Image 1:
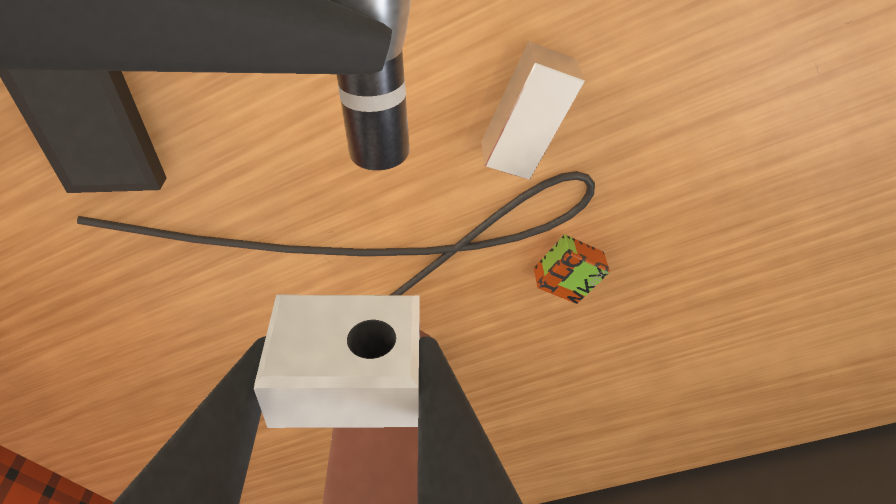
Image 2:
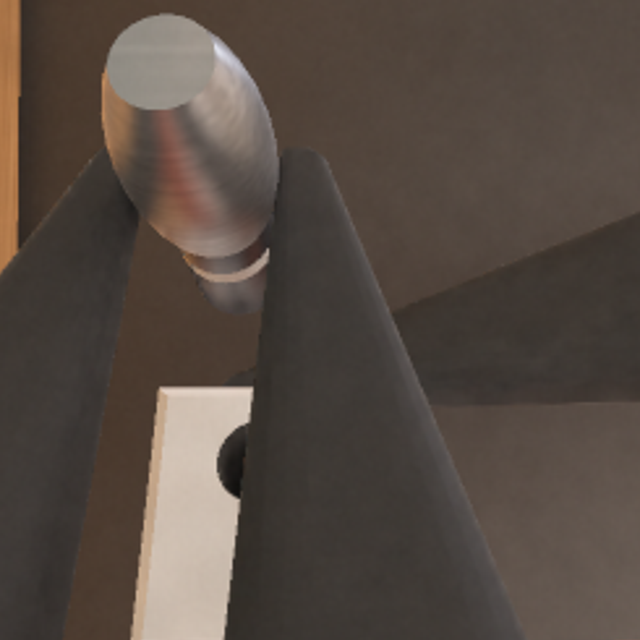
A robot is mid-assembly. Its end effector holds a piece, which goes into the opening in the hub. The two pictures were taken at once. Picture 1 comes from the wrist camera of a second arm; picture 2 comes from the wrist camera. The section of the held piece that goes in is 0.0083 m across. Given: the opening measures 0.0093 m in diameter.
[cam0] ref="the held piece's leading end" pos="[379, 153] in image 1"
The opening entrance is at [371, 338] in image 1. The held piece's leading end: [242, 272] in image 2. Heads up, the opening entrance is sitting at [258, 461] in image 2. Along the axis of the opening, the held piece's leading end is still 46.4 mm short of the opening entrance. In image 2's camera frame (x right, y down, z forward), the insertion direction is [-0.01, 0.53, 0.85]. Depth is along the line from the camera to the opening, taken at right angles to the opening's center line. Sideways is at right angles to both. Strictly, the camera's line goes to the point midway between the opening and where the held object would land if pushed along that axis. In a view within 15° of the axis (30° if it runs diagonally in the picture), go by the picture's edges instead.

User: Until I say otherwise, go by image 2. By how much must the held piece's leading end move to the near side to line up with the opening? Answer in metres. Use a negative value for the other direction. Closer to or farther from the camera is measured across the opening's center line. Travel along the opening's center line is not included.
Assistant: 0.0021
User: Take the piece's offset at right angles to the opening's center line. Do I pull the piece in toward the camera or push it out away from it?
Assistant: Pull it in toward the camera, 2.1 mm.
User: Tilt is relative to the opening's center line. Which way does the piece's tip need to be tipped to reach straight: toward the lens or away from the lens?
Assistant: Toward the lens, by 3°.
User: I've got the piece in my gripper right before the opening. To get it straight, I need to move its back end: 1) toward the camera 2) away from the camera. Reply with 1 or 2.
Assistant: 2
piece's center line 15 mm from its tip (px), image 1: [367, 48]
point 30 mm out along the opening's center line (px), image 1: [361, 224]
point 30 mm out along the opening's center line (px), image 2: [223, 373]
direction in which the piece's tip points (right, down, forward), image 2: [-0.01, 0.48, 0.88]
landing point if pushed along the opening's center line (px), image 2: [292, 428]
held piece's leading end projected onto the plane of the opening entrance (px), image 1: [390, 354]
